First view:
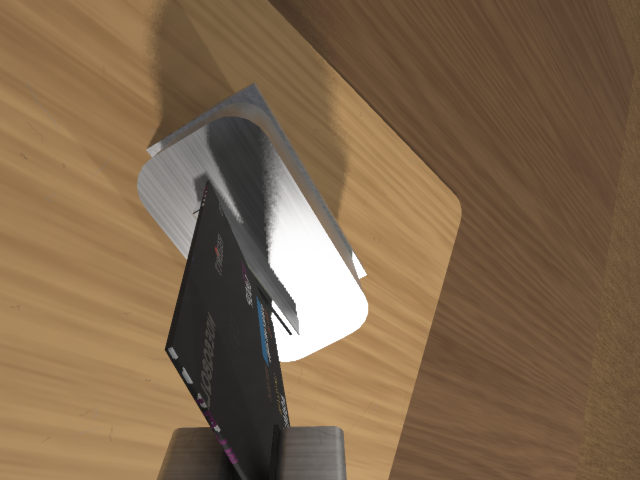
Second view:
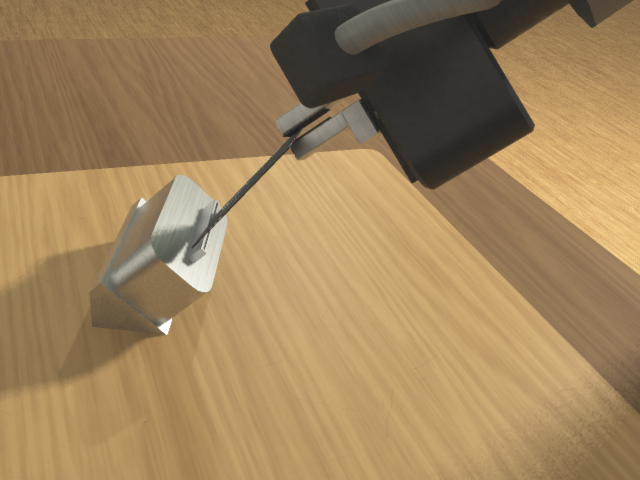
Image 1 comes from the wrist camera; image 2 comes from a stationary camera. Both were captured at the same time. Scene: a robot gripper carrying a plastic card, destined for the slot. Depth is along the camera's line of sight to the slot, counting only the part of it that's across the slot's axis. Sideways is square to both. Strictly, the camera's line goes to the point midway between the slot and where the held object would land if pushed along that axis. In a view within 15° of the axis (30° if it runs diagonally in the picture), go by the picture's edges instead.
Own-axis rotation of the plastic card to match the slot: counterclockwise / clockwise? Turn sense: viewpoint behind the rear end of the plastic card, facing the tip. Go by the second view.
counterclockwise

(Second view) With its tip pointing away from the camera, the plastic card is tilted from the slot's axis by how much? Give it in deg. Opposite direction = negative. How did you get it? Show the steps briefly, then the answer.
If it were straight, the plastic card would be seen about 61° from end-on
It's seen about 59° from end-on
Its rear end leans 61 - 59 = 2° closer to the camera, so its tip points farther from the camera
Answer: 2

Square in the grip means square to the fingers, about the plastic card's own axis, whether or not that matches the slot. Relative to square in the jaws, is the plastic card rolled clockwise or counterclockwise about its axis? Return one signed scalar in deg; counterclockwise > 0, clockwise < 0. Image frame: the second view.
18

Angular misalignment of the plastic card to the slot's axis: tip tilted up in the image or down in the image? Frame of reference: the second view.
down

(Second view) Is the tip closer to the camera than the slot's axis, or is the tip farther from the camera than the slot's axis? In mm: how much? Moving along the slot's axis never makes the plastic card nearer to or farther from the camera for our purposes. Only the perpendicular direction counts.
closer, 9.2 mm

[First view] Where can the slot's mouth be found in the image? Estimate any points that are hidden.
[250, 279]

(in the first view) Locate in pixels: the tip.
[242, 257]

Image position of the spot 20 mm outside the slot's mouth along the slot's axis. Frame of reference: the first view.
[245, 313]

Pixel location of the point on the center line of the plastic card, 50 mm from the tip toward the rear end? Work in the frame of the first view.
[247, 346]

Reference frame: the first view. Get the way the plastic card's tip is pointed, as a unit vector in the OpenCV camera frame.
[-0.19, -0.35, 0.92]

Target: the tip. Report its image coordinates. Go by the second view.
[206, 228]

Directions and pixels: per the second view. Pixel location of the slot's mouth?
[211, 224]

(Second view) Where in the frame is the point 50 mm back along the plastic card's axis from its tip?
[258, 174]

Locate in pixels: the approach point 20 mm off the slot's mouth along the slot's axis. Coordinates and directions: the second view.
[234, 206]

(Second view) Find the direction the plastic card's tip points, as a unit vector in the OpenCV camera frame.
[-0.67, 0.61, 0.42]

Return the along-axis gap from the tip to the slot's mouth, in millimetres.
0.9 mm

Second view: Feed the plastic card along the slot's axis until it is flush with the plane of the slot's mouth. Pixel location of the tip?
[205, 229]

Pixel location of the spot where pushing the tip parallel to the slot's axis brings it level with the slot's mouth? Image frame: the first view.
[242, 255]

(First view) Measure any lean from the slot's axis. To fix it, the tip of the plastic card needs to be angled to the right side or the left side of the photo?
It needs to be angled to the right side.

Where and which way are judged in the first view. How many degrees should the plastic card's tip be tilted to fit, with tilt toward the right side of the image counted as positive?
5°
